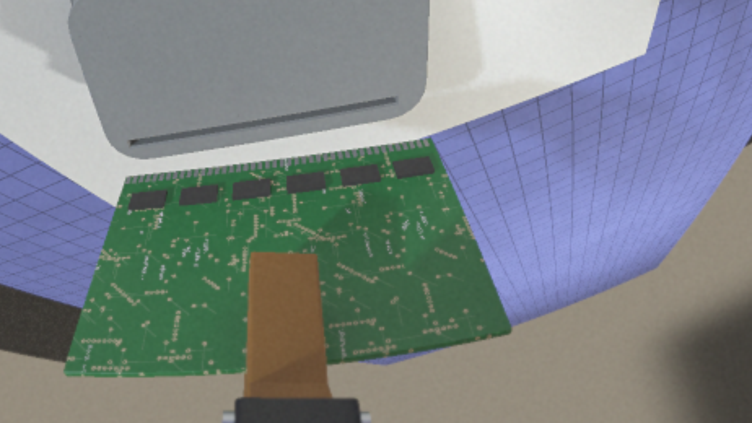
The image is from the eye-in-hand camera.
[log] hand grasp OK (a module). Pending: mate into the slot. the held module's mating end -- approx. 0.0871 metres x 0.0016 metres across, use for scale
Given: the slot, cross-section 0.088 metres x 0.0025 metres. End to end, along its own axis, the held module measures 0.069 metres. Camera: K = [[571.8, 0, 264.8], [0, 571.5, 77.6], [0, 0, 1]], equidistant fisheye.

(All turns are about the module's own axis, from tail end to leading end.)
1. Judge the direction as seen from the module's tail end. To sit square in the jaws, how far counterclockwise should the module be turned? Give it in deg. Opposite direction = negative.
-12
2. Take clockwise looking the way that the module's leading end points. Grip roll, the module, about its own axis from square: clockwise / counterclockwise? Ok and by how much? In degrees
12° counterclockwise
